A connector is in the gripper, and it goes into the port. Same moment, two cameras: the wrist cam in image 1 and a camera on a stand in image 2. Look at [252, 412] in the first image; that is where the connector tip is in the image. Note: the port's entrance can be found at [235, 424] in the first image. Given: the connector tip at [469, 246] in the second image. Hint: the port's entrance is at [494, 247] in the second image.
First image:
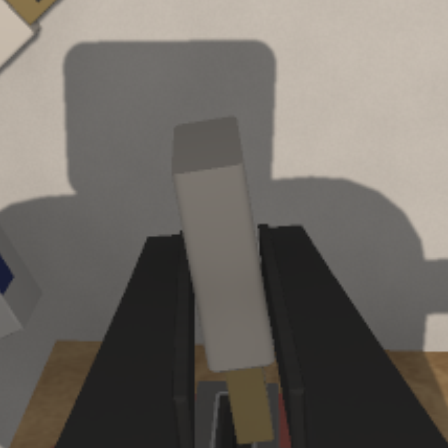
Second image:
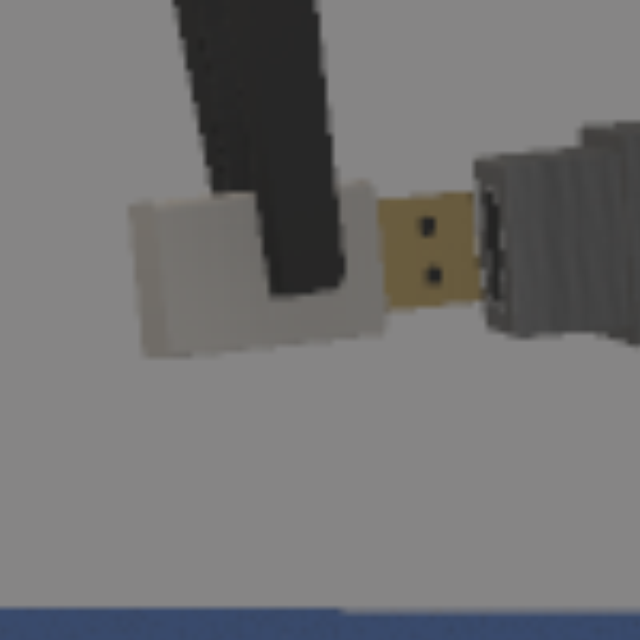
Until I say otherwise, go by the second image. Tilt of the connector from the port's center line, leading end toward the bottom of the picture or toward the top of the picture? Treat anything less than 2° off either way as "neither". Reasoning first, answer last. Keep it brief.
Leading end at [469, 246]
30 mm back along its center line: [213, 274]
If it were straight, that would be at [202, 274]
The difference has a component of 1.3 px toward the bottom of the picture
At about 9.41 px/mm, that's 1.3 / 9.41 = 0.1 mm
Its rear end leans asin(0.1 / 30) = 0° that way
Answer: neither
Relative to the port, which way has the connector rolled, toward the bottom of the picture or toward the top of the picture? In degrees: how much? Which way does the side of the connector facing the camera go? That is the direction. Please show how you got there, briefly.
Across its leading end, its midline runs from [464, 191] to [475, 301]
Matched to the port, that would run from [466, 191] to [473, 301]
So it's rolled about 5° toward the top of the picture
Answer: 5° up
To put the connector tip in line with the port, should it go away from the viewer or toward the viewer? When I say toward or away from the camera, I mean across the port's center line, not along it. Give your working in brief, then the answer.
The second image: leading end at [469, 246], port at [494, 247]
The first image: leading end at [252, 412], port at [235, 424]
Let g be the gap along the axis, d the offset away from the second image's camera, and s the offset downward in the second image
s ≈ -0.4 mm
In the second image it looks 2.6 mm out along the axis: 0.96 g + 0.29 d = 2.6
In the first image it looks 2.3 mm across the axis (right is positive): 1.0 d - 0.05 s = 2.3
Solving: g = 2.0 mm, d = 2.3 mm
Answer: toward
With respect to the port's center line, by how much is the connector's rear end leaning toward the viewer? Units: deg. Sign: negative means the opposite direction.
7
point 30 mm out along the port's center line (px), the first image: [230, 213]
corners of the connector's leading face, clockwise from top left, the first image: [233, 386], [266, 381], [274, 441], [237, 446]
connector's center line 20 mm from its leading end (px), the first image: [229, 276]
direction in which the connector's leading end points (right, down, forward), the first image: [0.18, 0.93, 0.32]
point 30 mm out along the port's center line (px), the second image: [226, 275]
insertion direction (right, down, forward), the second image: [0.95, -0.09, 0.30]
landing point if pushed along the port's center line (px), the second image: [487, 244]
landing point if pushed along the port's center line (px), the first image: [252, 425]
